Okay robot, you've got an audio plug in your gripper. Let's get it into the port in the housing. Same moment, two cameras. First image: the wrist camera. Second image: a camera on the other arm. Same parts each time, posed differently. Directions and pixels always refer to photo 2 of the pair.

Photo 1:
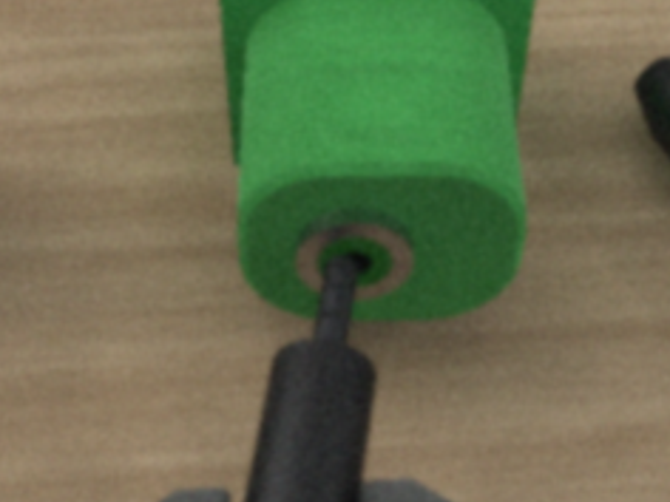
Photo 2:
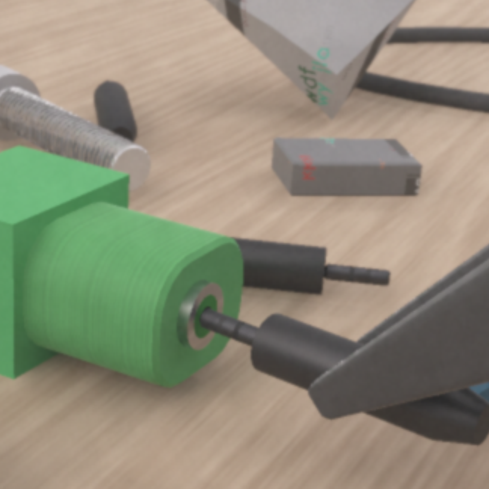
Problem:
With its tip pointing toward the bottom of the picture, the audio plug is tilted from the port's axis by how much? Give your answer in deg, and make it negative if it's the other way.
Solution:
-3
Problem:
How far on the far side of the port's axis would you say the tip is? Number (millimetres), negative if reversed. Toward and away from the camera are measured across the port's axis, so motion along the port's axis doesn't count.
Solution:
-1
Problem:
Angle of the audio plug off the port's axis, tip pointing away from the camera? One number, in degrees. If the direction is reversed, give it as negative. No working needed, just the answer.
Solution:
7
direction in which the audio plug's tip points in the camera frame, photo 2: [-0.81, -0.31, 0.49]

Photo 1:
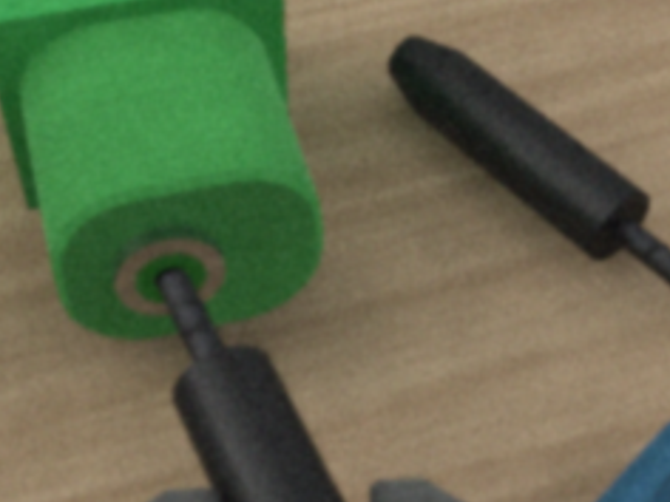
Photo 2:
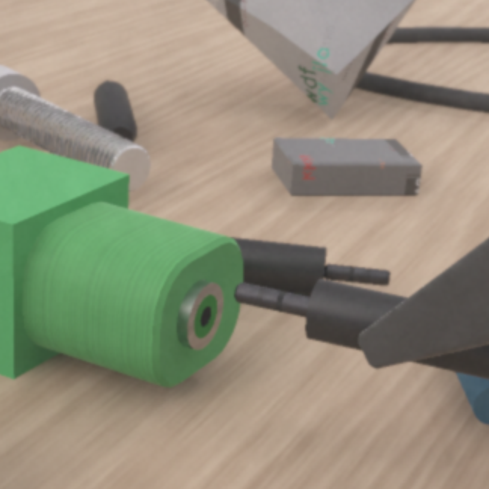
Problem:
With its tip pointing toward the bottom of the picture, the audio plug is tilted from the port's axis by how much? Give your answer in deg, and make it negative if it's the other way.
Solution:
4
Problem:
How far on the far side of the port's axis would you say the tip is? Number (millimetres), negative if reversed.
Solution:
-3
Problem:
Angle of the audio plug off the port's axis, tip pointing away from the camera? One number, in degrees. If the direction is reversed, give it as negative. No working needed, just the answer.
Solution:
-8
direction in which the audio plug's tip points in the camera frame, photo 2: [-0.94, -0.21, 0.25]

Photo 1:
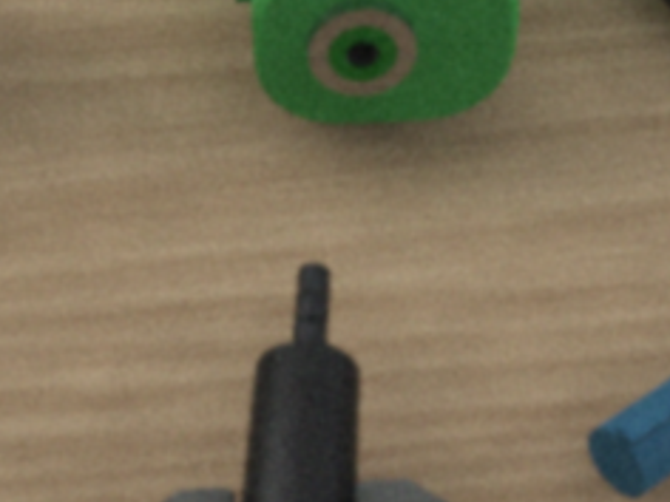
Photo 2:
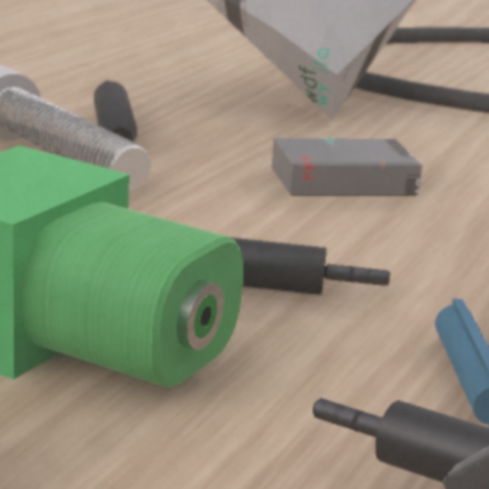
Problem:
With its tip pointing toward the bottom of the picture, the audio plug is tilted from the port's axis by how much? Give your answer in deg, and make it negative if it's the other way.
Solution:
0
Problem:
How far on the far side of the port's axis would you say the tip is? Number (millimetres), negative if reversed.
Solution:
-3
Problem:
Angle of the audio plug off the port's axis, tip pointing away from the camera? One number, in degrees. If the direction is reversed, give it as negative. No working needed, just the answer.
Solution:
6
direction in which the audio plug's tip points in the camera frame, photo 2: [-0.84, -0.25, 0.48]

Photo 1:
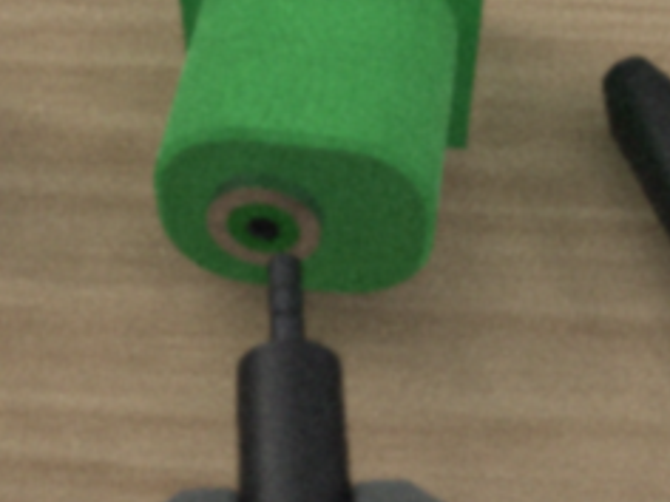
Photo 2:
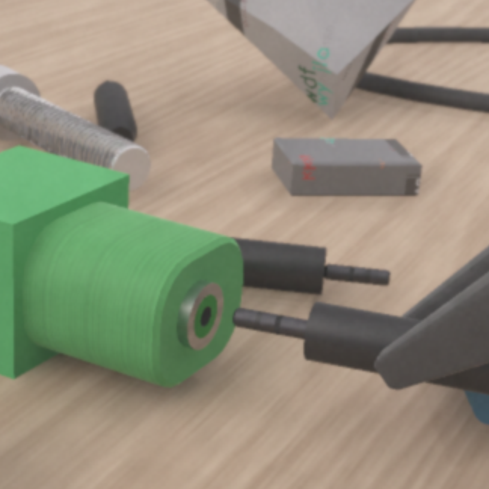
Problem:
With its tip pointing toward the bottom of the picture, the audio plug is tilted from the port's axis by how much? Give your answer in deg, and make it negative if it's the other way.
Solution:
6
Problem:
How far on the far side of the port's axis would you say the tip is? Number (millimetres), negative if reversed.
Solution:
2
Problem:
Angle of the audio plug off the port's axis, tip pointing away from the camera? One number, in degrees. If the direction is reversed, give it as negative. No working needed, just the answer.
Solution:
-9
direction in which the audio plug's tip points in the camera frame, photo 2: [-0.96, -0.18, 0.23]

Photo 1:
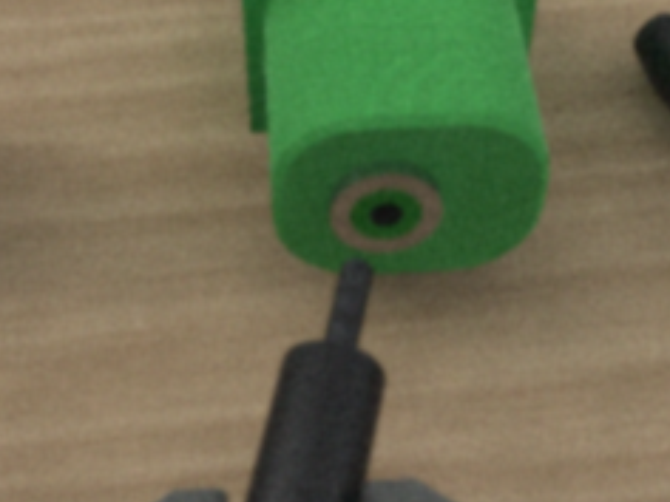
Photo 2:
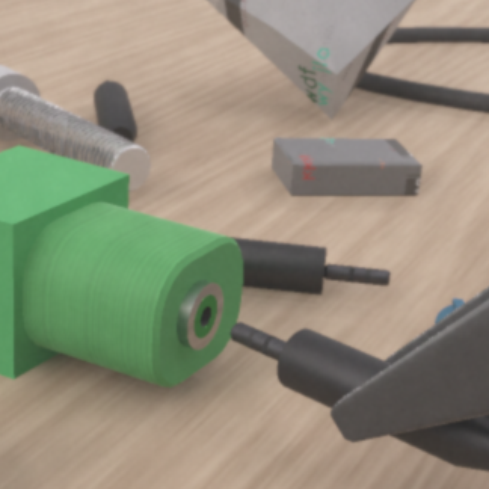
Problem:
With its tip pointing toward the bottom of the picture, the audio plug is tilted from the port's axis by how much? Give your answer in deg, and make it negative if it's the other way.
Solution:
-6
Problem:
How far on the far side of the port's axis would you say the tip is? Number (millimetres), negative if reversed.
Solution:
-4
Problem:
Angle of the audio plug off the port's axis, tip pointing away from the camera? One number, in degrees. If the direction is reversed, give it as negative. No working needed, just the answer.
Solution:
13
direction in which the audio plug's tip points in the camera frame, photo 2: [-0.75, -0.33, 0.57]
